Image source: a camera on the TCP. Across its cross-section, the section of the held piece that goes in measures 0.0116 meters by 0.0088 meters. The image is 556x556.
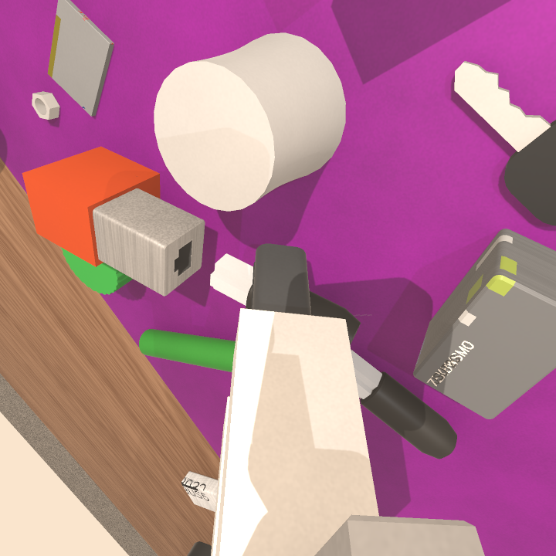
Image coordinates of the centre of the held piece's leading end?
(219, 270)
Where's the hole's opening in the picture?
(185, 258)
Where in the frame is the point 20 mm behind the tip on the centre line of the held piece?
(269, 296)
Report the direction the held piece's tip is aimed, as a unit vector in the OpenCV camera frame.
[-0.86, -0.43, 0.26]
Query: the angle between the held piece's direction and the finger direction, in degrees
60.8
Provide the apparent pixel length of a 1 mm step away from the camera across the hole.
1.3
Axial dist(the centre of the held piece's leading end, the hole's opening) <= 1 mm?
No
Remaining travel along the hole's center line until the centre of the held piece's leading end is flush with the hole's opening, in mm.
14.9 mm
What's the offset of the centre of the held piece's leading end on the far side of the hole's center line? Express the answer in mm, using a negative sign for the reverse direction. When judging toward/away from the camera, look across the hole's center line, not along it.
-2.4
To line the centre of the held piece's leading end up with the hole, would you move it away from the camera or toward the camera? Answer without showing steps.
Away
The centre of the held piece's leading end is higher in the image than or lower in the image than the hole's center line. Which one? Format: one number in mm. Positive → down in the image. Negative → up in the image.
-1.7
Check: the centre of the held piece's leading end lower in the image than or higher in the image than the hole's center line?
Higher
